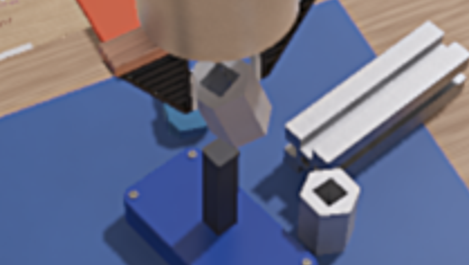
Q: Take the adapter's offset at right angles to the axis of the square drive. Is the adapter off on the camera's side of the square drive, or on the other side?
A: the camera's side
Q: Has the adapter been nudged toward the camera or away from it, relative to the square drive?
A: Toward it
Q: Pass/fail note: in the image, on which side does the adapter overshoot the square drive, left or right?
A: Right
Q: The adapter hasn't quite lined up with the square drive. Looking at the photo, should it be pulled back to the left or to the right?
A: It should be pulled back to the left.
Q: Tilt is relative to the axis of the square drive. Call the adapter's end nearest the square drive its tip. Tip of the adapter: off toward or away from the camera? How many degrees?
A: Away, 8°
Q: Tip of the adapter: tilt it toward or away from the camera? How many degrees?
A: Toward, 8°
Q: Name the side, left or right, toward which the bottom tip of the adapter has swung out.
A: right
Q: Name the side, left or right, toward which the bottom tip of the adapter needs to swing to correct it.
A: left
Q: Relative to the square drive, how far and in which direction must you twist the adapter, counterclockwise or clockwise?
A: Twist it 7° clockwise.
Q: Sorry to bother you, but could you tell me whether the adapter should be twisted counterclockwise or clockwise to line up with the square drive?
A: Clockwise
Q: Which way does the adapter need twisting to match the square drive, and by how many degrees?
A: Clockwise, 7°
